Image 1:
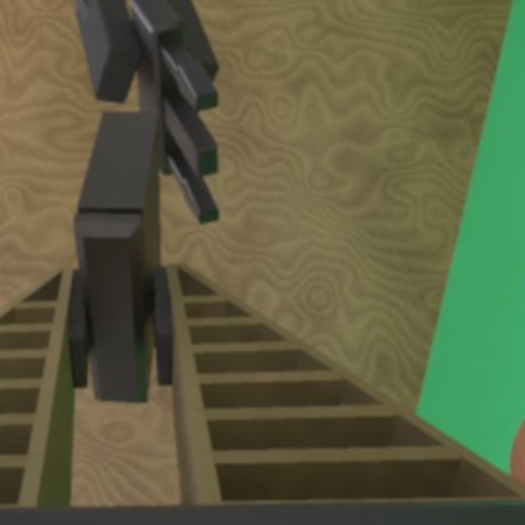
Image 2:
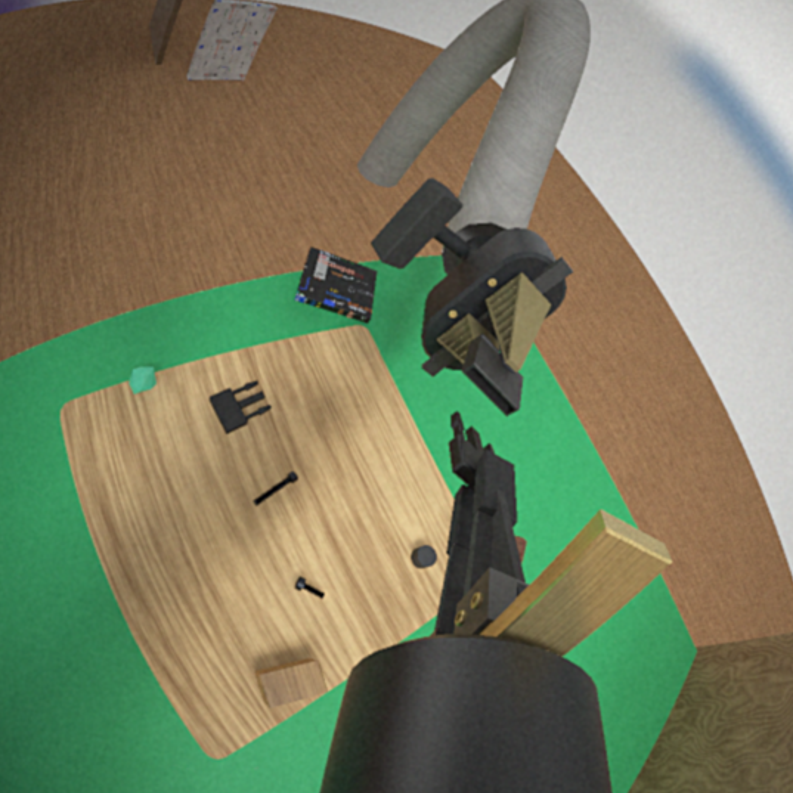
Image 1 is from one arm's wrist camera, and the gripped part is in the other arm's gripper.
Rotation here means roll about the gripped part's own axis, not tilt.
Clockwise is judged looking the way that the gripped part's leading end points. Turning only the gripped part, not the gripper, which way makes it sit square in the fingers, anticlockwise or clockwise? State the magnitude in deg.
21 deg anticlockwise
